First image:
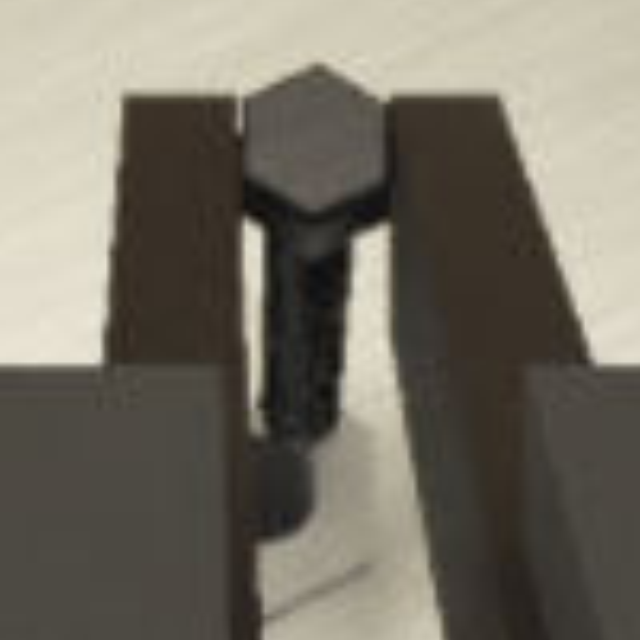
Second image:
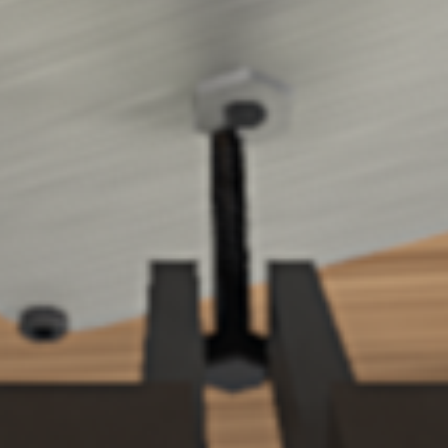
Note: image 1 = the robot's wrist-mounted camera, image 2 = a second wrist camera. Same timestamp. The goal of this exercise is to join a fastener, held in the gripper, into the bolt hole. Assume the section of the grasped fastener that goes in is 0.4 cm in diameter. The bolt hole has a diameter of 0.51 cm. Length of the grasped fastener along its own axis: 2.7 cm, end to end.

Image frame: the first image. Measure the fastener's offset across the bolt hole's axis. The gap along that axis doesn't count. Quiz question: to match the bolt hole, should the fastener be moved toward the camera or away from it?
Toward it

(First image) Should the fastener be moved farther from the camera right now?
No

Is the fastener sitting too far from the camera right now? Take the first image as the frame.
Yes

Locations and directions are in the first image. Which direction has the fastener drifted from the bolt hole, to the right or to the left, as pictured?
It has drifted to the right.

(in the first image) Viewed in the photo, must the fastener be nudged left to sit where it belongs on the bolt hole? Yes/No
Yes

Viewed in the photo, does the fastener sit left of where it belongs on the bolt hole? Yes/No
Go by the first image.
No
